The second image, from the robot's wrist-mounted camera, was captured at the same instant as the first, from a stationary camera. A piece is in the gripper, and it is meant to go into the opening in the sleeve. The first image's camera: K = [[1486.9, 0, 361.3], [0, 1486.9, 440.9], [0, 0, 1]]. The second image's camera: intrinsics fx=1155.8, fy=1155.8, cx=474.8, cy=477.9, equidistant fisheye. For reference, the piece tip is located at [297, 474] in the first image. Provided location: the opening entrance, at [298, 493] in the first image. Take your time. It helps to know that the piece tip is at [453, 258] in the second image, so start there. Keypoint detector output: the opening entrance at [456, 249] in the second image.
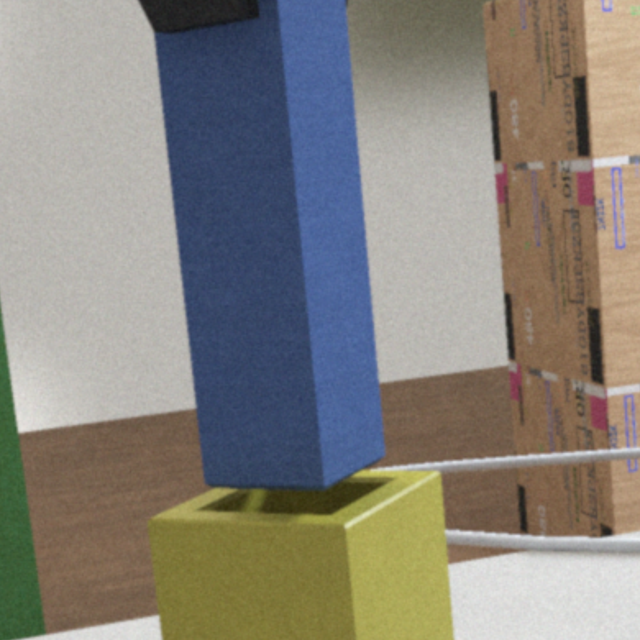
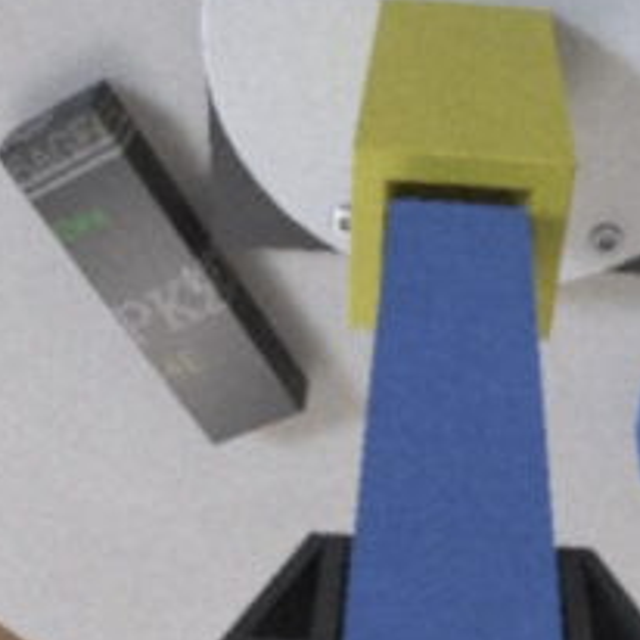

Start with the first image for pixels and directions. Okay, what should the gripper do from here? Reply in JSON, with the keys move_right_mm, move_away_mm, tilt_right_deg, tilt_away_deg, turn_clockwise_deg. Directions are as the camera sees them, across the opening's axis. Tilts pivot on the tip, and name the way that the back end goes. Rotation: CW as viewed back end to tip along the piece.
{"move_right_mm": -0.1, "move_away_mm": -0.3, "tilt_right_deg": 0, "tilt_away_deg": 0, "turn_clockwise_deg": 0}
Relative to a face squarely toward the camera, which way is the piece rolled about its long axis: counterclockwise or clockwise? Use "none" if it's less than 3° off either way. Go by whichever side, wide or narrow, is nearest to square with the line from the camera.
clockwise
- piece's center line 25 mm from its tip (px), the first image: [278, 292]
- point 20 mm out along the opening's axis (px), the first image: [283, 348]
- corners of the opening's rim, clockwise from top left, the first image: [200, 509], [271, 475], [392, 478], [328, 513]
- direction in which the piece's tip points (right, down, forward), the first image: [0.09, 0.98, 0.19]
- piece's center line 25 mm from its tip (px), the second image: [451, 370]
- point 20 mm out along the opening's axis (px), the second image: [455, 333]
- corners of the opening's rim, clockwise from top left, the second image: [389, 183], [534, 193], [518, 311], [383, 302]
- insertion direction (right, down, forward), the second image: [-0.01, -0.68, 0.73]
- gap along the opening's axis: 3 mm
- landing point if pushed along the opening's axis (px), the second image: [453, 249]
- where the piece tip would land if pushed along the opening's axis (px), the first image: [299, 493]
